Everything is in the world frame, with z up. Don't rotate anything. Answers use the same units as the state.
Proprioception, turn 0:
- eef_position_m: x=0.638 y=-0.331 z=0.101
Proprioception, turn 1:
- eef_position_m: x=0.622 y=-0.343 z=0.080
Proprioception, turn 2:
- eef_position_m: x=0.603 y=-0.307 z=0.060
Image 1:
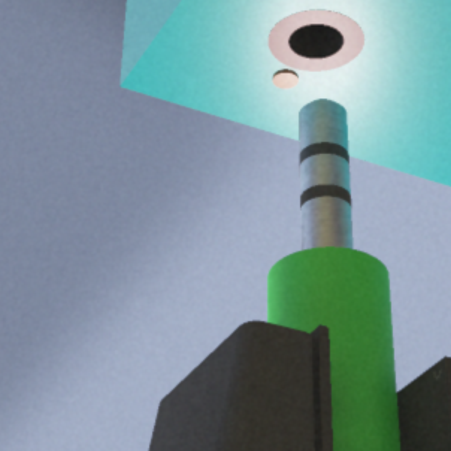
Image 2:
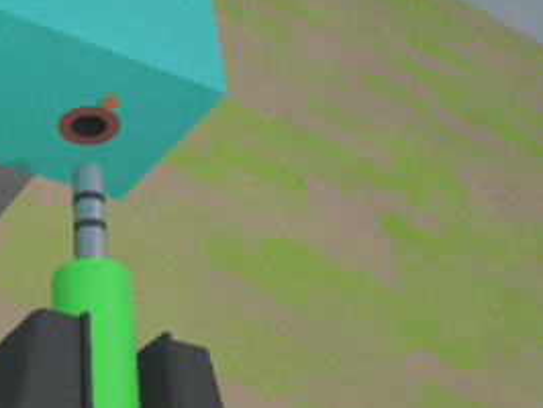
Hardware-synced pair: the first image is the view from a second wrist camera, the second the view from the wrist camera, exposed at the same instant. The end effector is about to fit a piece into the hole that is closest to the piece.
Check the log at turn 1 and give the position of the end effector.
x=0.622 y=-0.343 z=0.080
